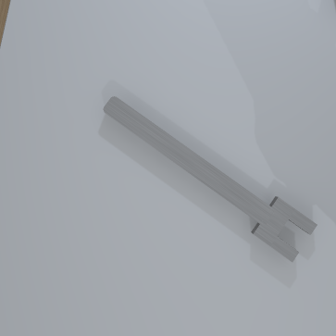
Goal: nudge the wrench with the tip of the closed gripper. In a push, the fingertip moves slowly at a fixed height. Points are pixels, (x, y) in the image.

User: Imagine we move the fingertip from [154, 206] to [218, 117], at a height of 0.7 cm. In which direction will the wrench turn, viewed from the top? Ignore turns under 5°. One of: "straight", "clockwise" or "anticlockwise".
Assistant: clockwise
